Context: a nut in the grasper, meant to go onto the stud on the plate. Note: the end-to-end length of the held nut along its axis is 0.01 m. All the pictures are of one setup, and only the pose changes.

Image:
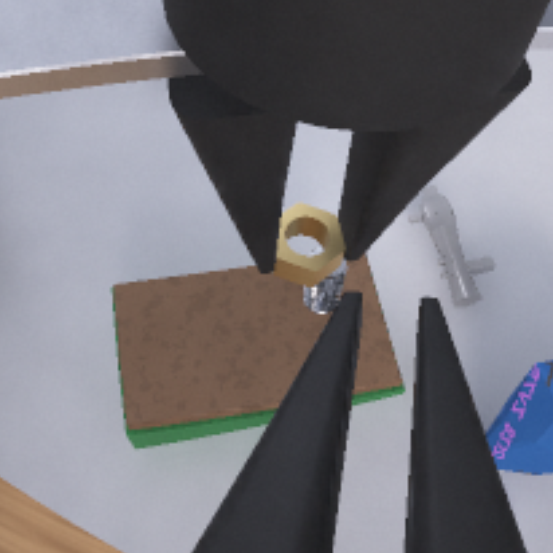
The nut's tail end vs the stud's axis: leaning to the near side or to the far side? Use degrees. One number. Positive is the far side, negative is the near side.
-0.4

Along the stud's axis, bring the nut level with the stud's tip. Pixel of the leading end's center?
(301, 268)

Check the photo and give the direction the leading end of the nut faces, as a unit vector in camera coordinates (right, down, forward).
[-0.23, 0.56, 0.80]

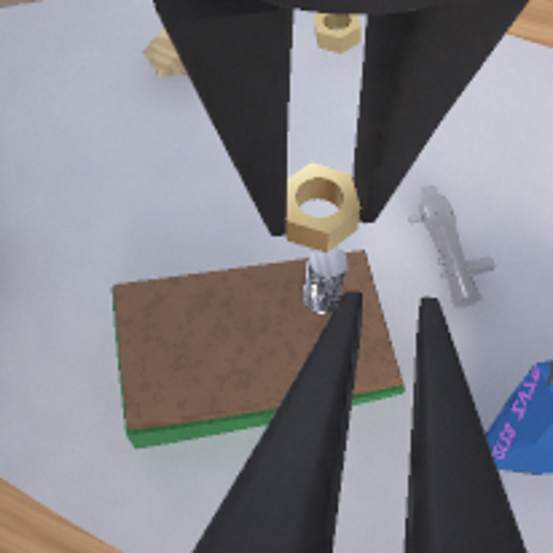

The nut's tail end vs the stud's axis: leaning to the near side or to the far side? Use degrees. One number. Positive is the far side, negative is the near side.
-1.2

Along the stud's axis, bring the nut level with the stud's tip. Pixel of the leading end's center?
(312, 261)

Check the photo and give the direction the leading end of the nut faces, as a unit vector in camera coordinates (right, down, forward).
[-0.11, 0.56, 0.82]

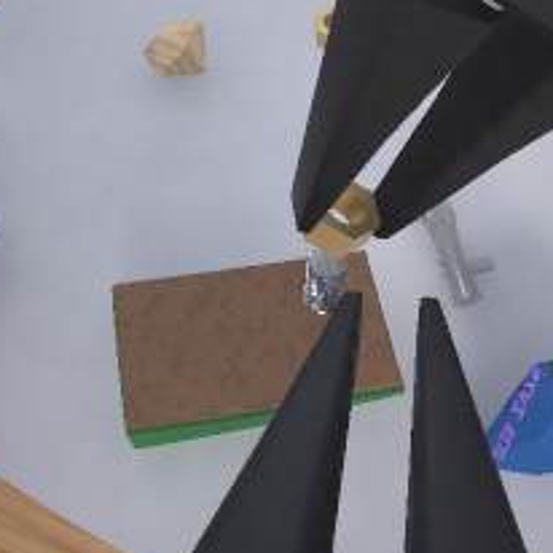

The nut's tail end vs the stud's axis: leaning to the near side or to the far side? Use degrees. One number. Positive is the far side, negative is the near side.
6.8

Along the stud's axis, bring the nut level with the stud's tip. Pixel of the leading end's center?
(326, 252)

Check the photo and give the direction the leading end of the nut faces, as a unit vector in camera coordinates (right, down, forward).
[-0.45, 0.58, 0.67]

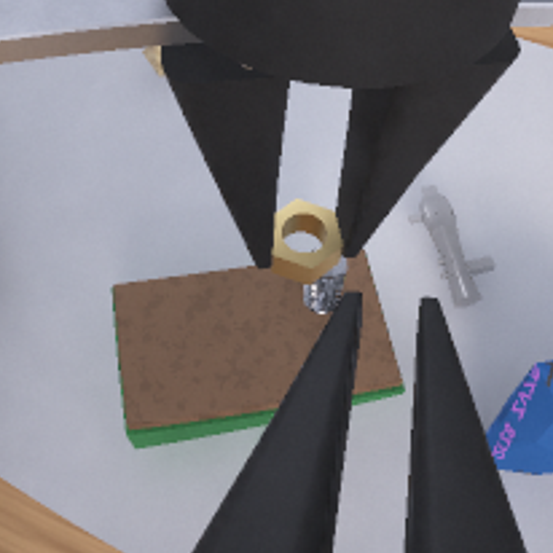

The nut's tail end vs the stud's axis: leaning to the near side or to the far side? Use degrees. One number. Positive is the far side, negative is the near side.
-1.4

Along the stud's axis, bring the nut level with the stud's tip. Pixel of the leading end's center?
(299, 267)

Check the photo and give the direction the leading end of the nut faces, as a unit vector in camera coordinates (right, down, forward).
[-0.18, 0.55, 0.82]

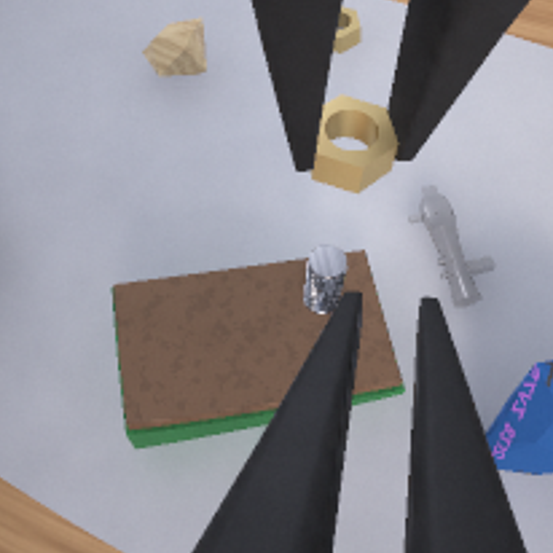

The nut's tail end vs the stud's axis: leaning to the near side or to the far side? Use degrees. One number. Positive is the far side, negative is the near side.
0.0

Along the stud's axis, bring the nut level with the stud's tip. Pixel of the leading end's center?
(328, 260)

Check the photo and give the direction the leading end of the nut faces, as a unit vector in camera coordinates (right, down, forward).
[-0.16, 0.57, 0.80]

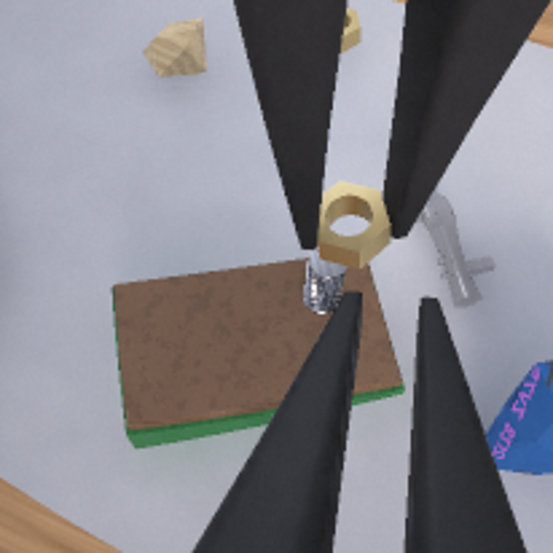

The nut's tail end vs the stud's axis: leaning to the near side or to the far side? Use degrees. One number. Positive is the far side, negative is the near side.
-3.9

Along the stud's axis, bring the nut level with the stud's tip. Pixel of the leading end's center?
(343, 269)

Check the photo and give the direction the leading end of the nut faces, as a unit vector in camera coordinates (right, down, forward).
[0.00, 0.54, 0.84]

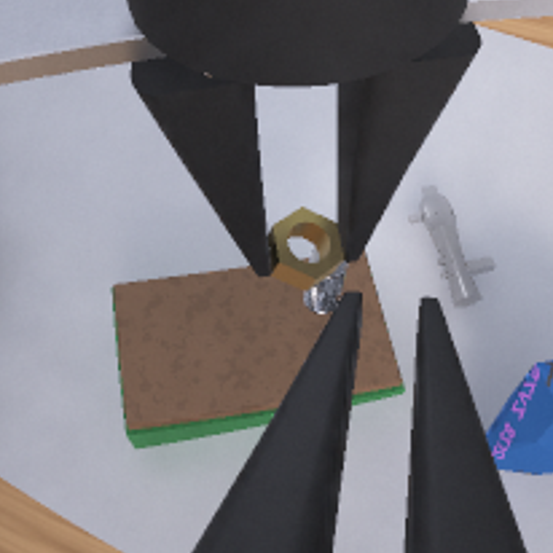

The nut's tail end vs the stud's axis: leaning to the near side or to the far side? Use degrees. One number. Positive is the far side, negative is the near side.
-4.0

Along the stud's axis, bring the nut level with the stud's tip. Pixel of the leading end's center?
(298, 263)

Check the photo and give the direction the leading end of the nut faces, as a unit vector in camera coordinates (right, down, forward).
[-0.38, 0.47, 0.80]

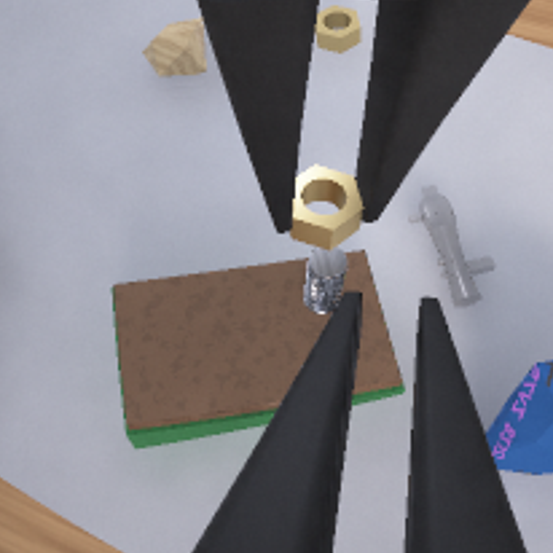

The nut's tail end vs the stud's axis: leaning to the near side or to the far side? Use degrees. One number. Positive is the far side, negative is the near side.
2.4

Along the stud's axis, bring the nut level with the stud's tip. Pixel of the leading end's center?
(316, 249)

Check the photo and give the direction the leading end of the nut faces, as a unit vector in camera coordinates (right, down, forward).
[-0.15, 0.61, 0.78]
